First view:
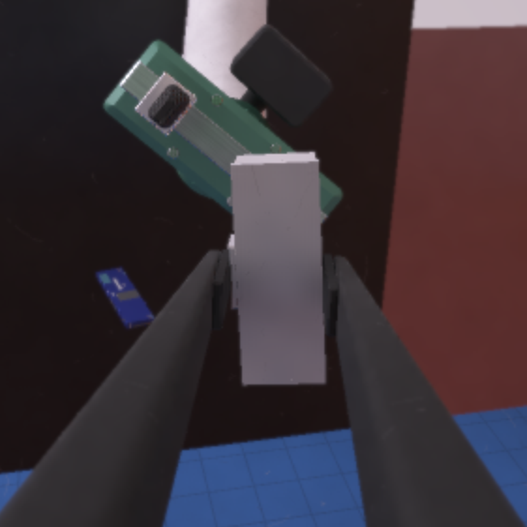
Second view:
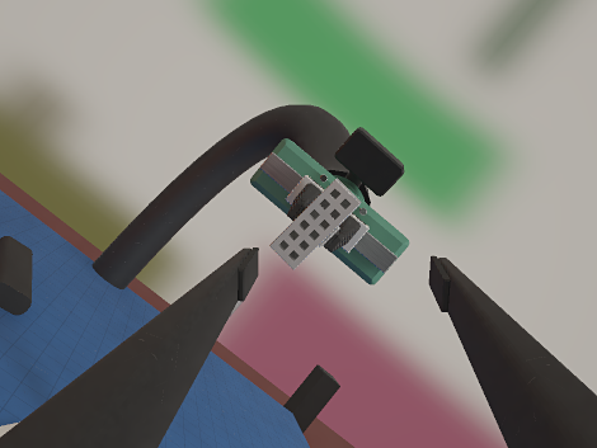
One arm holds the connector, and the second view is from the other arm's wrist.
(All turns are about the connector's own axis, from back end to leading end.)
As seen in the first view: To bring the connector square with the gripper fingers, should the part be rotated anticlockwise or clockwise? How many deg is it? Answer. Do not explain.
Clockwise, 5°
